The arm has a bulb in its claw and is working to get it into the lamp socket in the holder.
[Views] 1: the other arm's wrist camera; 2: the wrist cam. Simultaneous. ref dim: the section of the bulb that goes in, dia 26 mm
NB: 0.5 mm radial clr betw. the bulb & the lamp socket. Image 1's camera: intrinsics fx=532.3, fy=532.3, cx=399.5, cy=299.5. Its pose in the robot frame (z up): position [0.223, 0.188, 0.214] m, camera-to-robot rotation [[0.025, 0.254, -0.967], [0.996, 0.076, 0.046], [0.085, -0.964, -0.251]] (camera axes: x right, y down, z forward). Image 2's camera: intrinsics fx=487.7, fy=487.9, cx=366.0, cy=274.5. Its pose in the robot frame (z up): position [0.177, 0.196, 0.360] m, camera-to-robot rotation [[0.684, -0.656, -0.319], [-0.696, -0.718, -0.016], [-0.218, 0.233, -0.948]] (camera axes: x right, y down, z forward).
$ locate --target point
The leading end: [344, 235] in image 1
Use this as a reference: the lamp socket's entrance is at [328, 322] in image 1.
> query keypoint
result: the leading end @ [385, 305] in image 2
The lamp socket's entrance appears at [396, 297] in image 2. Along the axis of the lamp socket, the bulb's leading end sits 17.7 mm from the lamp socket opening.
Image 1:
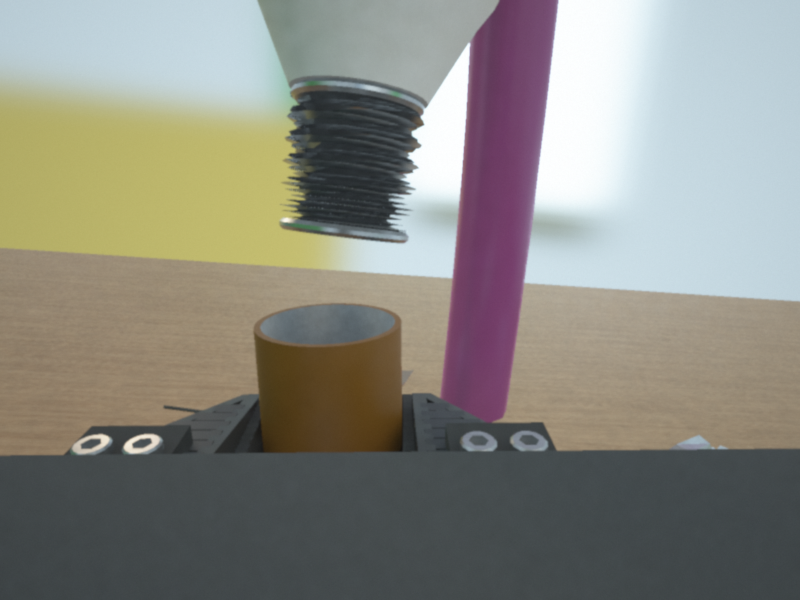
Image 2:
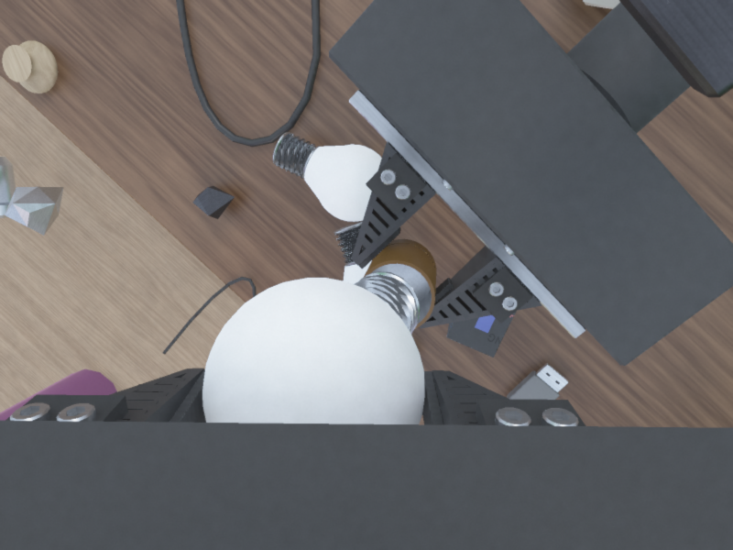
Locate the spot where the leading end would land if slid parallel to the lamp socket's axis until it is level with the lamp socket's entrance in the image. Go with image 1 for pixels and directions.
[347, 323]
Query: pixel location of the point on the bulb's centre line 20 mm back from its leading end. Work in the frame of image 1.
[355, 130]
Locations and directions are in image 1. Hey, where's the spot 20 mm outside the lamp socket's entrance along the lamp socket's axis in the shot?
[324, 223]
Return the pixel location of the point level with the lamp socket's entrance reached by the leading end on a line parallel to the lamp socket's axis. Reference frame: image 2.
[390, 289]
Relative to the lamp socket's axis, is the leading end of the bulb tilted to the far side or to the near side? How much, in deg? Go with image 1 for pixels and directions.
near side, 6°
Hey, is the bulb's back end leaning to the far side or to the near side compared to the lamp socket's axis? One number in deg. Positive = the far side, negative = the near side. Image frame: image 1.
6
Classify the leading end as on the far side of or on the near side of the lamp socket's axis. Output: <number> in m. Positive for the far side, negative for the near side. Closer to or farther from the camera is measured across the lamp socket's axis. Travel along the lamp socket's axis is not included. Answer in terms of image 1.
-0.0012
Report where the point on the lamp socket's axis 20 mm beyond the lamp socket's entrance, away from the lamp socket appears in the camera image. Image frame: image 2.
[390, 317]
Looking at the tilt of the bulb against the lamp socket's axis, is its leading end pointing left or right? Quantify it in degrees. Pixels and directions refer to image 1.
left, 8°
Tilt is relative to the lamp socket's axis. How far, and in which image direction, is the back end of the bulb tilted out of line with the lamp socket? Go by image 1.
8° to the right
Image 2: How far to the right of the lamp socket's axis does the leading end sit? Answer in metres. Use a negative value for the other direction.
-0.0029
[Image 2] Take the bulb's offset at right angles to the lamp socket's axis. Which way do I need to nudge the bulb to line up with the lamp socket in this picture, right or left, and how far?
Right, 2.9 mm
